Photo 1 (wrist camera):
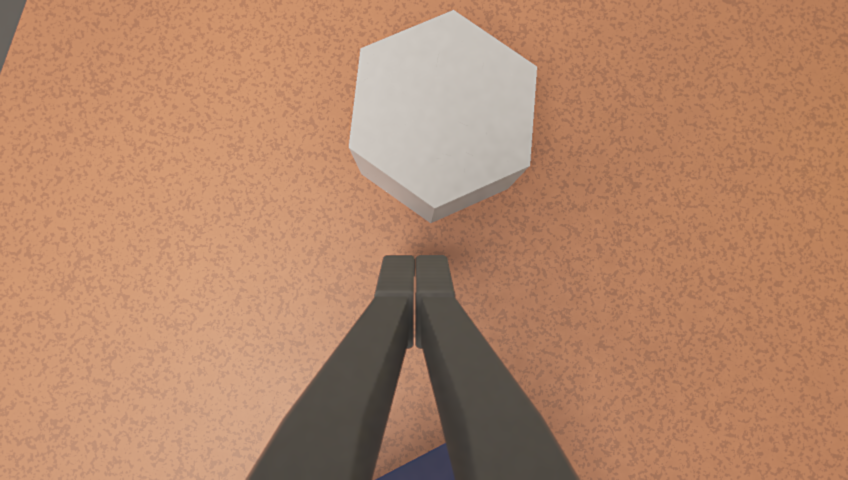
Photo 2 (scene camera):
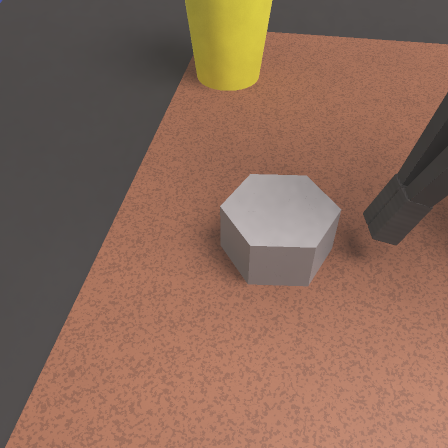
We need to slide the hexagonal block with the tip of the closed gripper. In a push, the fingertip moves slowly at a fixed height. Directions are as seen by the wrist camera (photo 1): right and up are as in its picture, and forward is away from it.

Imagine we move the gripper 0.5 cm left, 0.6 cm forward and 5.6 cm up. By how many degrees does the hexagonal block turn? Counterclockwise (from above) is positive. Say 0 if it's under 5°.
-19

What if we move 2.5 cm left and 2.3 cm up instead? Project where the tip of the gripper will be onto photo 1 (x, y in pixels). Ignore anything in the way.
(339, 207)
